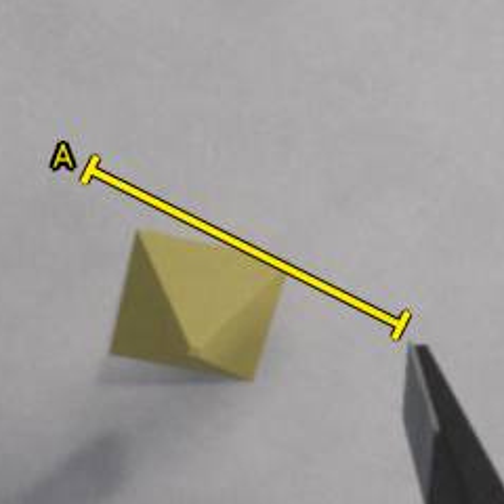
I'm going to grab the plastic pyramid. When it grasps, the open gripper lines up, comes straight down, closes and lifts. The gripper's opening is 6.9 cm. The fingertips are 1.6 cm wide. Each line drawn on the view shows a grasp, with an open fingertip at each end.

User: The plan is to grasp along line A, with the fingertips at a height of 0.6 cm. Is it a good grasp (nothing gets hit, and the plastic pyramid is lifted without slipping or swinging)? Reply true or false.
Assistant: false
